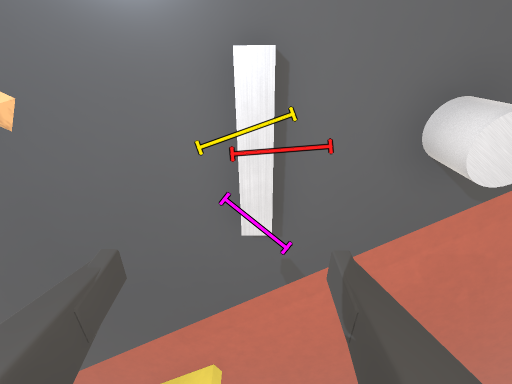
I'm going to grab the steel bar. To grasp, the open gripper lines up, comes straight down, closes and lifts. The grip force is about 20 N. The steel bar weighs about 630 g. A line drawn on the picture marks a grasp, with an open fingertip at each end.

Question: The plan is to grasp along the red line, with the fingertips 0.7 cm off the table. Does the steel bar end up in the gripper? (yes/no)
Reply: yes
